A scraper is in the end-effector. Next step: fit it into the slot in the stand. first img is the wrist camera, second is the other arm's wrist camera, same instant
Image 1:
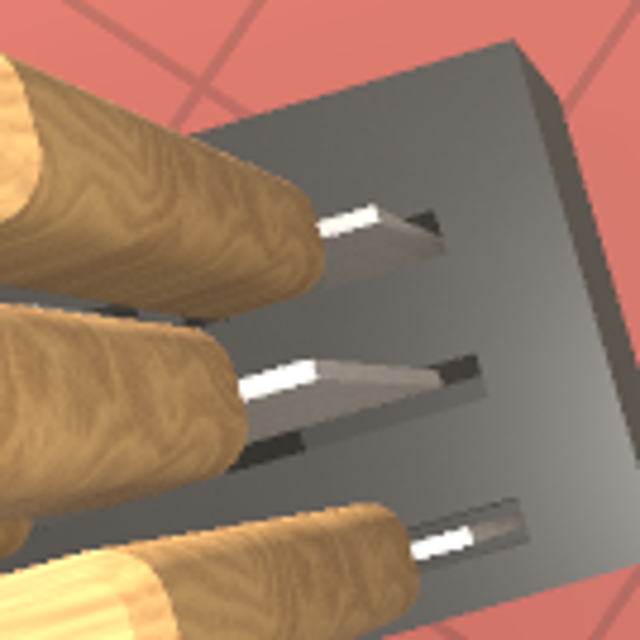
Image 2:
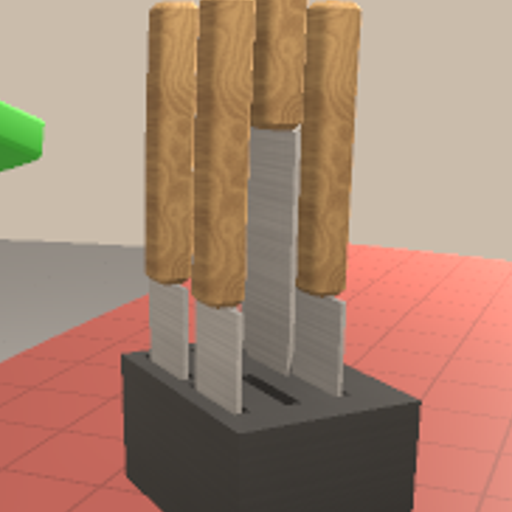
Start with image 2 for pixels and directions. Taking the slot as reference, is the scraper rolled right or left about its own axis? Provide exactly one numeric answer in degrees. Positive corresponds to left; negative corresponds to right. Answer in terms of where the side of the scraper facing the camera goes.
0
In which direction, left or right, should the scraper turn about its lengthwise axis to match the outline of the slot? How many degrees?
0°
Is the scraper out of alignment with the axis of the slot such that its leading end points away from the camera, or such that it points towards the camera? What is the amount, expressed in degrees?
0°
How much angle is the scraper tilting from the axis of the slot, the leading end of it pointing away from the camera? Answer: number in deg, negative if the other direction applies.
0
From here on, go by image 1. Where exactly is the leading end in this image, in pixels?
(333, 414)
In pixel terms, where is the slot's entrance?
(351, 413)
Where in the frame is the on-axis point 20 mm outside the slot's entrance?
(309, 412)
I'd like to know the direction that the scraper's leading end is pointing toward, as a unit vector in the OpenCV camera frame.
[0.03, 0.02, 1.00]
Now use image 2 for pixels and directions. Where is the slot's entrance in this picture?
(267, 389)
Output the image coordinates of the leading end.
(267, 365)
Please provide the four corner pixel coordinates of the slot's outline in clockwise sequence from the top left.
(236, 376), (251, 374), (301, 402), (286, 405)
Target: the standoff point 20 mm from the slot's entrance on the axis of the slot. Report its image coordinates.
(269, 321)
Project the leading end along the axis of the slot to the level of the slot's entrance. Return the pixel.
(267, 388)
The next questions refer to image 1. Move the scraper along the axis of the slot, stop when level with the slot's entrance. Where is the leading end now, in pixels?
(347, 414)
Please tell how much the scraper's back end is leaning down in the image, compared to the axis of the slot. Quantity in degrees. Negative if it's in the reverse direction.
0
